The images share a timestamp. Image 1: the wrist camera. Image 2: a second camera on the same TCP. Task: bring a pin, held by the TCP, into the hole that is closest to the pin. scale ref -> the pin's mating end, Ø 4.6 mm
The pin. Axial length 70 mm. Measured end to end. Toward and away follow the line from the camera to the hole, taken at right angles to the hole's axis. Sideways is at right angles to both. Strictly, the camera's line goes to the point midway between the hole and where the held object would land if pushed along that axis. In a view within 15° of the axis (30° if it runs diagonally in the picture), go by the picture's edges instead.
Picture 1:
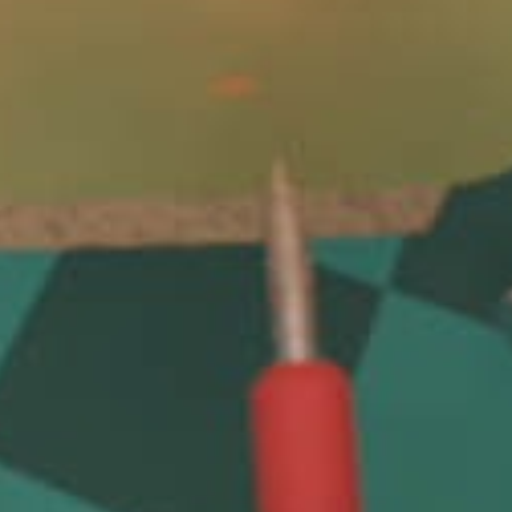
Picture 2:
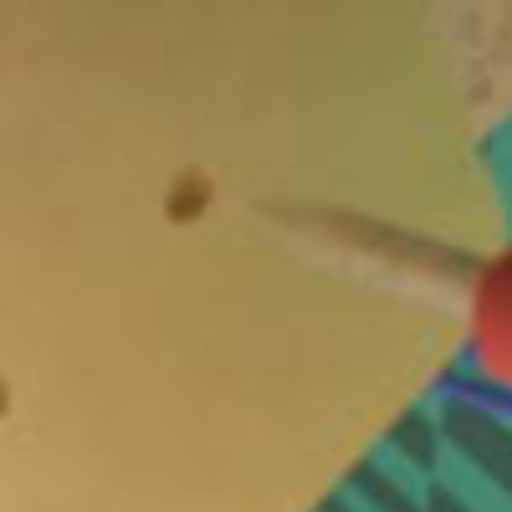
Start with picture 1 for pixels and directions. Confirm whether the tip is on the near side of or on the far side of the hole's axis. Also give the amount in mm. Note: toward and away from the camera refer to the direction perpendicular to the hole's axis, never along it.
Far side, 2 mm

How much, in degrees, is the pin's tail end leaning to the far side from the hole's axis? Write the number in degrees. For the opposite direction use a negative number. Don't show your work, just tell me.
12

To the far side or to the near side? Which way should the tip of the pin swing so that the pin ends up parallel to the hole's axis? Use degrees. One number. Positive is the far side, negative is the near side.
12

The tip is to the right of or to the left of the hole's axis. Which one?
Right

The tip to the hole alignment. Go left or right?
Left

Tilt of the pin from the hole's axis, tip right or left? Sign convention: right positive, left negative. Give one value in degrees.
1

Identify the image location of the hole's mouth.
(233, 85)

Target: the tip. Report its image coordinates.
(278, 159)

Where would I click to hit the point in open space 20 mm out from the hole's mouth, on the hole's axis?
(252, 245)

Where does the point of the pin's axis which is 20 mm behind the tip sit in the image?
(295, 341)

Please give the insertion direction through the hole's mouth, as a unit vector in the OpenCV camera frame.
[-0.02, -0.80, 0.60]

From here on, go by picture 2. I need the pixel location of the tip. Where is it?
(251, 207)

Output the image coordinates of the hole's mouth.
(190, 194)

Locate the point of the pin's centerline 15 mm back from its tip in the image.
(410, 266)

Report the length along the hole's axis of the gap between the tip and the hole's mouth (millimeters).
9 mm

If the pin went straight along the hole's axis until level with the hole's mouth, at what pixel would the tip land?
(178, 154)

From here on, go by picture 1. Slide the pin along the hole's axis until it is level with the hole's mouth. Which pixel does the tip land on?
(267, 88)

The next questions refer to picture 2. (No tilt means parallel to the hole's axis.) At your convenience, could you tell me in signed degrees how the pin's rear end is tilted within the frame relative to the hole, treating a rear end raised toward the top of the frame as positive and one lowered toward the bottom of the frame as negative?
+12°

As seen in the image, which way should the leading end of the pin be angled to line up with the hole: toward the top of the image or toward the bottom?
top
